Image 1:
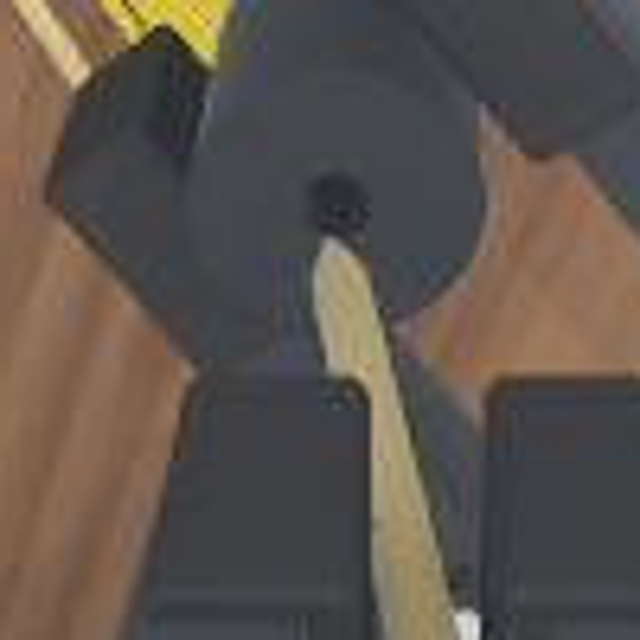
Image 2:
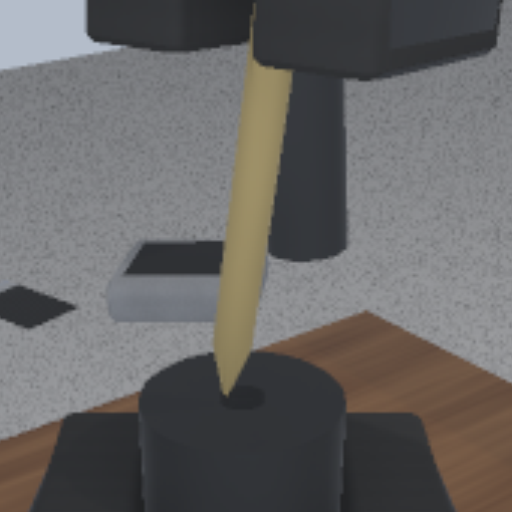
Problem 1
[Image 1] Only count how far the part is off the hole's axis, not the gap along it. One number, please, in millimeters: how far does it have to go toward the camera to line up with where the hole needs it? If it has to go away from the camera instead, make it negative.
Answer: +1.8 mm

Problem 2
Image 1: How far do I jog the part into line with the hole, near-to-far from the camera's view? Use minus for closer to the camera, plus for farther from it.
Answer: -1.8 mm

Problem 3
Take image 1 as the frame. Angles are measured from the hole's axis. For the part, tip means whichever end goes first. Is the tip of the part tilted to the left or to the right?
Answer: The tip is tilted to the left.

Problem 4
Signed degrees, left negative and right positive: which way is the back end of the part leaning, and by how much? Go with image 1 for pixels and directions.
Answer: +9°
